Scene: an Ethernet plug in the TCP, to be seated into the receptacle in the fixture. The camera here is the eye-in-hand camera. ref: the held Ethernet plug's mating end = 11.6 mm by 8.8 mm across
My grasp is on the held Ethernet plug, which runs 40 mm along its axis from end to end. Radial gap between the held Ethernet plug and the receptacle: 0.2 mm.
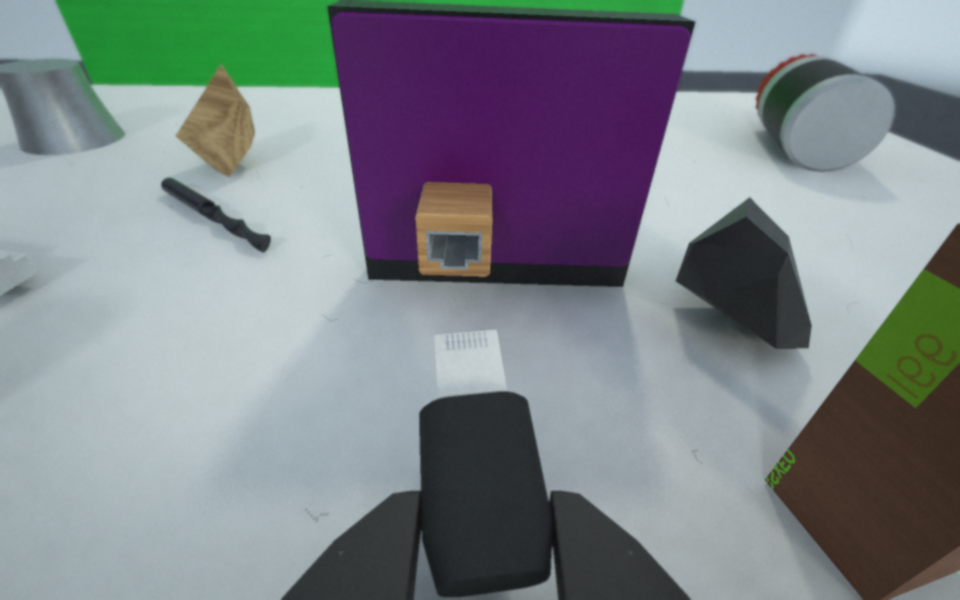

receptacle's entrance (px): (454, 247)
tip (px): (465, 342)
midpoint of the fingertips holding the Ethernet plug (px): (485, 498)
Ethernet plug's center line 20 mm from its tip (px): (477, 440)
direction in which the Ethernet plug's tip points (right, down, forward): [-0.12, -0.74, 0.66]
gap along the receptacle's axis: 33 mm
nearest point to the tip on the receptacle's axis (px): (444, 337)
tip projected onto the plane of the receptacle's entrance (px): (470, 251)
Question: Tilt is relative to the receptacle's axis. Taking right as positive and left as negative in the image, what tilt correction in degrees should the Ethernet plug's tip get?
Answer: 8°
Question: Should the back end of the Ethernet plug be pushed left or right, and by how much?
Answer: Left, 8°
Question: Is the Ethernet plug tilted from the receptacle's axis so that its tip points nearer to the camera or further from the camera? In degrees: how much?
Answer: 9° nearer
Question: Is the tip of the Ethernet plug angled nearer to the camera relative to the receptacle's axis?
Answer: yes
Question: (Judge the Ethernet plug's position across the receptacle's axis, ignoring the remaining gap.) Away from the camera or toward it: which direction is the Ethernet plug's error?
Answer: Away from the camera.
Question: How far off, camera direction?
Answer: 1 mm too far from the camera.
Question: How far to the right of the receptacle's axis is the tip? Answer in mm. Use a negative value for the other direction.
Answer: 4
